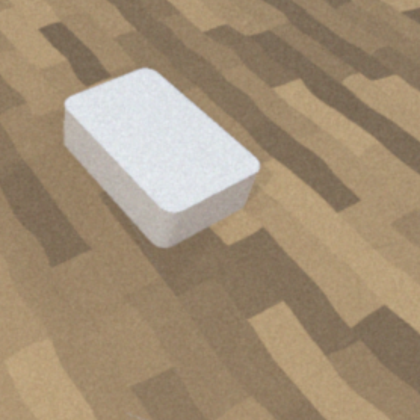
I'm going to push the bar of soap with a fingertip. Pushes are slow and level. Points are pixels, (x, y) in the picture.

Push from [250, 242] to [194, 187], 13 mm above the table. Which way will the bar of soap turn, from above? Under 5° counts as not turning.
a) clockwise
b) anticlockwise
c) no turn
c
